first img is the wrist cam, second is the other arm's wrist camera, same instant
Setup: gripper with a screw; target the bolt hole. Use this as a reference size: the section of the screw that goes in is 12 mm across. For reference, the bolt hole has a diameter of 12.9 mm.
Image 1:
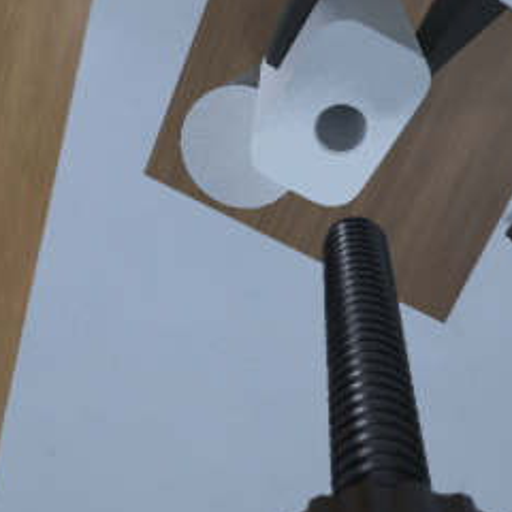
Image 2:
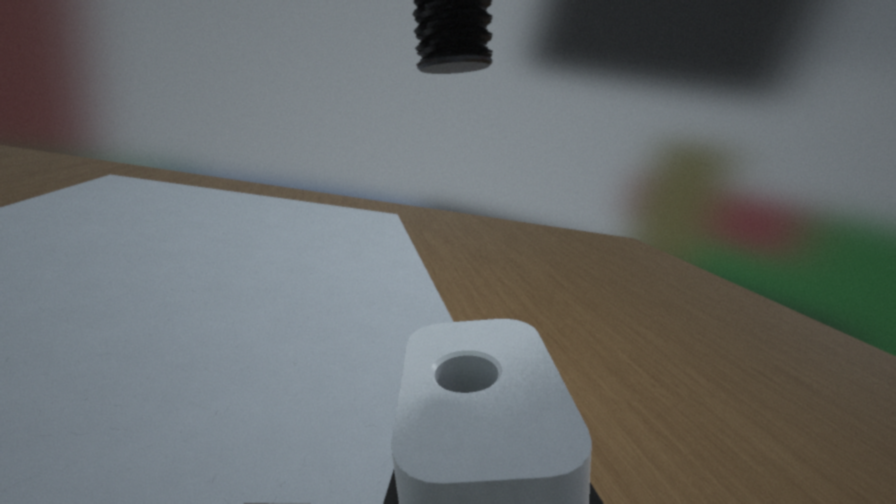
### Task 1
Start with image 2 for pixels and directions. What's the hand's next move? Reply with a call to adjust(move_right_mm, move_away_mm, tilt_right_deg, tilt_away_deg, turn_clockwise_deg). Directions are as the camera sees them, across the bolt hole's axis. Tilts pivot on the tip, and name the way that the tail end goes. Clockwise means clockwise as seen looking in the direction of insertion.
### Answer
adjust(-1.5, 2.0, -1, 2, 0)
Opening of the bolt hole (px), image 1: [341, 129]
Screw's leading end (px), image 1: [354, 243]
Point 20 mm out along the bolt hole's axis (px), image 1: [345, 167]
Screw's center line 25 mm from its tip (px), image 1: [364, 328]
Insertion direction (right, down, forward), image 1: [0.03, -0.38, 0.92]
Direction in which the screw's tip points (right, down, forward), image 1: [0.04, -0.35, 0.94]
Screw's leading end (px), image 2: [454, 68]
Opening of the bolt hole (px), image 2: [465, 369]
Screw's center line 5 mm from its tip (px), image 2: [453, 31]
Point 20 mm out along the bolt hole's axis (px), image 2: [459, 276]
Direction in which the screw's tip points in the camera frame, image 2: [0.06, 0.95, 0.32]
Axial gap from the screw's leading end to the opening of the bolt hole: 54.8 mm
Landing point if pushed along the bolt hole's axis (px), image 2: [473, 375]
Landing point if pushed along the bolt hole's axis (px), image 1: [341, 120]
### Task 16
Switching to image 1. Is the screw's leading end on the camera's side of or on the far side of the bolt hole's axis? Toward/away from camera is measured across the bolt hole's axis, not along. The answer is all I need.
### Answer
Camera's side
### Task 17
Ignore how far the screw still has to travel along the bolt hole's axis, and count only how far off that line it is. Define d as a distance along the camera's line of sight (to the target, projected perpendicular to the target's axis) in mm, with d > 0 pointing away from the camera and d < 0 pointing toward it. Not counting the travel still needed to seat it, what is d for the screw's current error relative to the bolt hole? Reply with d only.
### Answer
-2.5
